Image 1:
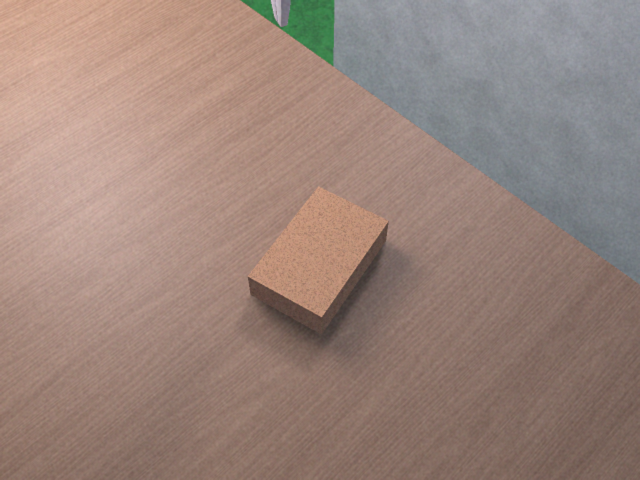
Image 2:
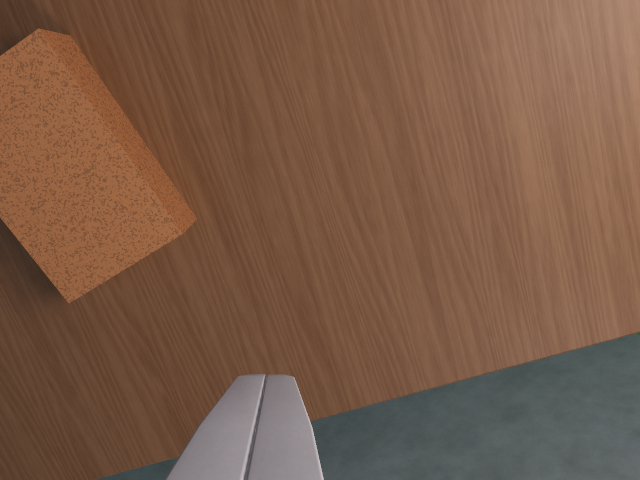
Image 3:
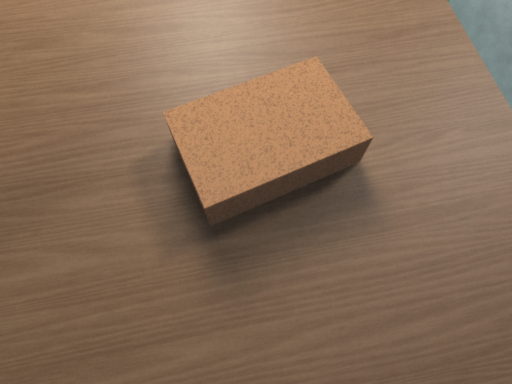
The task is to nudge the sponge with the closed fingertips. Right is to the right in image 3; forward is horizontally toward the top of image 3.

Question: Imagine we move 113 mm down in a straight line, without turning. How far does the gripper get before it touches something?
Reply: All the way
